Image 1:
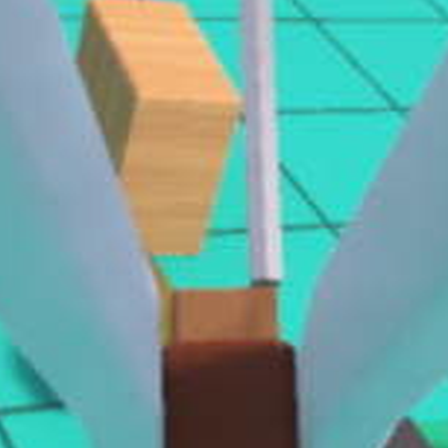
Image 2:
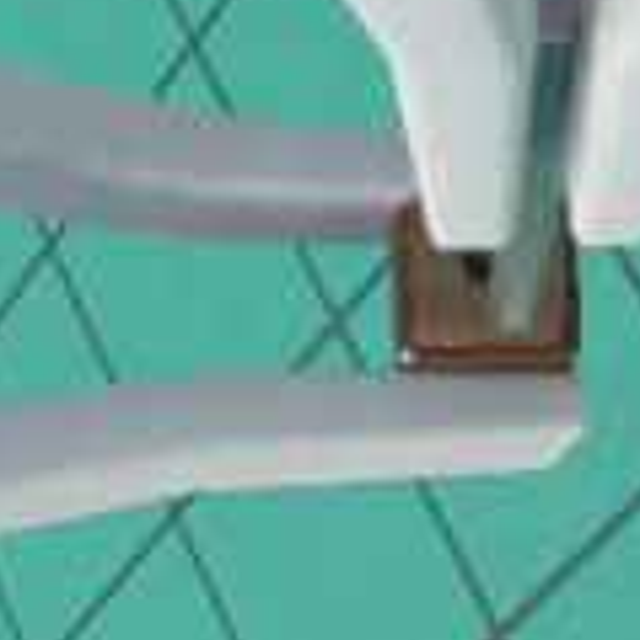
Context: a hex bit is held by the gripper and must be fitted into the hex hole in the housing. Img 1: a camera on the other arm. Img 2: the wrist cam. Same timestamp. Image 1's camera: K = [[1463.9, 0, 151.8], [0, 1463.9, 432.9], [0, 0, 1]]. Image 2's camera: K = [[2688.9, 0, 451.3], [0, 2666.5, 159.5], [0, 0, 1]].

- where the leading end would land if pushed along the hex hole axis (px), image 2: [512, 318]
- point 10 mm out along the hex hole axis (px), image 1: [219, 207]
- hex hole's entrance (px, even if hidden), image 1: [222, 302]
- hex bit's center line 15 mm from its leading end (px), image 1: [260, 145]

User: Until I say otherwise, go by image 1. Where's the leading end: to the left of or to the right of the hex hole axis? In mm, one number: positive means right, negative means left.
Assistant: 4.5

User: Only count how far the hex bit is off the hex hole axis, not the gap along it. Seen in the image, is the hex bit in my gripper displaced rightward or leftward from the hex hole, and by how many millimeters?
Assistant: Rightward, 4.5 mm

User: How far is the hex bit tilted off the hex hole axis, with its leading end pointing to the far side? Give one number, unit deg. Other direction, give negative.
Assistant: 0
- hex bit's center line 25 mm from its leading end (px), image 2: [526, 207]
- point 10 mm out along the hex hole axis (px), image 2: [491, 217]
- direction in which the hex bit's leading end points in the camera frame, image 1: [0.02, 0.98, -0.18]
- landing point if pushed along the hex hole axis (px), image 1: [267, 305]
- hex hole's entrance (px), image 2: [487, 258]
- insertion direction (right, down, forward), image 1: [0.02, 0.98, -0.18]
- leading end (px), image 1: [266, 285]
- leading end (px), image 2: [513, 310]
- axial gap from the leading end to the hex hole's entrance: 2.2 mm

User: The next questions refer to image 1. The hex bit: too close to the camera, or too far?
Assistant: Too far

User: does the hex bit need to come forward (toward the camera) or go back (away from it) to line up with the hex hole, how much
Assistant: forward, 1.9 mm
